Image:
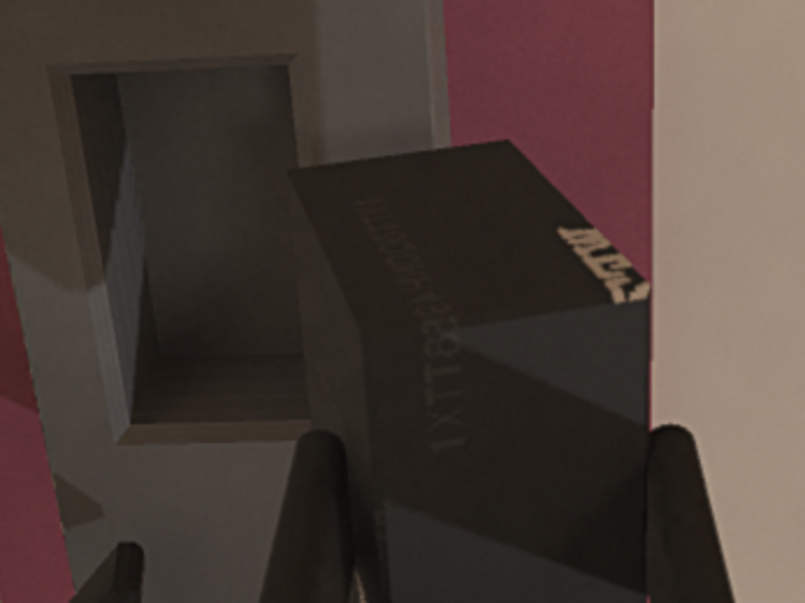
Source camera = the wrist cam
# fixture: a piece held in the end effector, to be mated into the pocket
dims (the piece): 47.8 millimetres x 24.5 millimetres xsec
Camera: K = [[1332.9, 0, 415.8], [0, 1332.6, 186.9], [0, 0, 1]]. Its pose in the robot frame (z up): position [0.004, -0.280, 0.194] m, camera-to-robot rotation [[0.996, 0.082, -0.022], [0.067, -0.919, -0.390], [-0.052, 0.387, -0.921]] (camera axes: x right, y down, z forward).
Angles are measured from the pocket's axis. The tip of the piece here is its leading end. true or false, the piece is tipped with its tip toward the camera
false
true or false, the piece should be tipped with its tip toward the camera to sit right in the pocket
true
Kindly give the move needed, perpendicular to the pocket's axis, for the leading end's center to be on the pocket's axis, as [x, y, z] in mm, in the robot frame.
[-27.8, -0.8, 0.0]
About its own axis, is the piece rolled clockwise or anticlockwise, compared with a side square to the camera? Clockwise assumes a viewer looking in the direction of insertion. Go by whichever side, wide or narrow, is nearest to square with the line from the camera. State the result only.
clockwise
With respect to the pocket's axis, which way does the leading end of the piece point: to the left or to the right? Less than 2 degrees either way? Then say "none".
left
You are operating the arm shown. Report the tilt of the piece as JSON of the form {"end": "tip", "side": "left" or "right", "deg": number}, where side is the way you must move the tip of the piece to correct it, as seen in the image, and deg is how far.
{"end": "tip", "side": "right", "deg": 16}
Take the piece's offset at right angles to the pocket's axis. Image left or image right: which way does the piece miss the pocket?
Image right
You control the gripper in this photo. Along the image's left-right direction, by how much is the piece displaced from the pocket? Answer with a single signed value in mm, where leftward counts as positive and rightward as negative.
-27 mm
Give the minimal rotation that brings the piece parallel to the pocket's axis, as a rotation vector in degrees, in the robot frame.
[3, -17, 0]
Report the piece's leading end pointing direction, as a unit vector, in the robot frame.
[-0.29, -0.05, -0.96]
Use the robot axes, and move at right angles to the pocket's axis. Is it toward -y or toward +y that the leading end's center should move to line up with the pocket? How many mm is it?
-y, 1 mm
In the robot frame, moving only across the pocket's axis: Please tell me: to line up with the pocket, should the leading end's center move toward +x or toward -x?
-x
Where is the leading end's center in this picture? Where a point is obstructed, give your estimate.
(410, 348)
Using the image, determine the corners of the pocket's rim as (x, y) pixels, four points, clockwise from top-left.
(65, 79), (286, 69), (324, 427), (126, 432)
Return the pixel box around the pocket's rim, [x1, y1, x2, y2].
[65, 69, 324, 432]
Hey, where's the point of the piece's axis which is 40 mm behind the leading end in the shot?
(519, 556)
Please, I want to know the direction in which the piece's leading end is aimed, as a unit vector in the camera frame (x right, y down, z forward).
[-0.24, -0.34, 0.91]
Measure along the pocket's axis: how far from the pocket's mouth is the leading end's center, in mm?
19 mm
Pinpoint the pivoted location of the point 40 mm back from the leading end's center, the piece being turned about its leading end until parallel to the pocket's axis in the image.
(384, 578)
